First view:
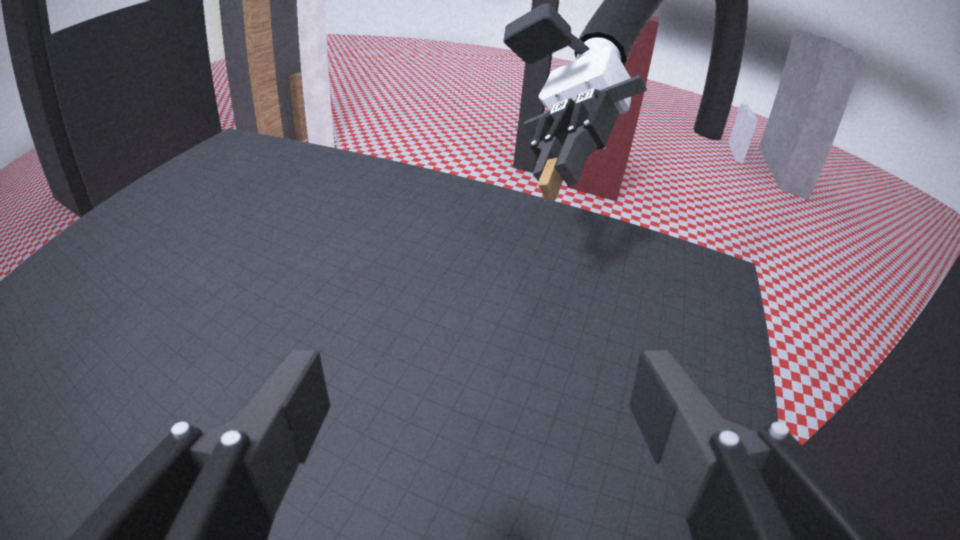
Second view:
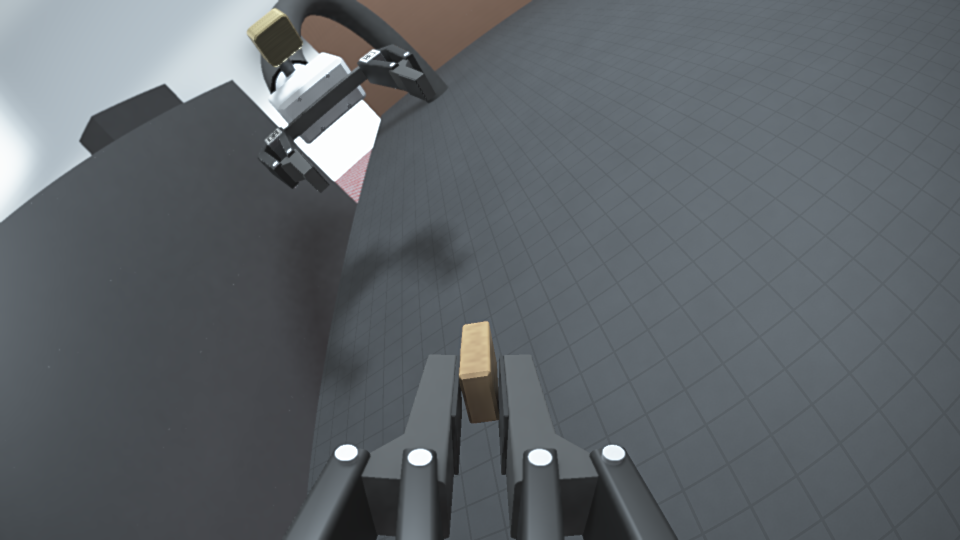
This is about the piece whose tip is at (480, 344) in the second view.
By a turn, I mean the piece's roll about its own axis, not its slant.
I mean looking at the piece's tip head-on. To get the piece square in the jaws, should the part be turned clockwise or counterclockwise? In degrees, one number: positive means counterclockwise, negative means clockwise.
10
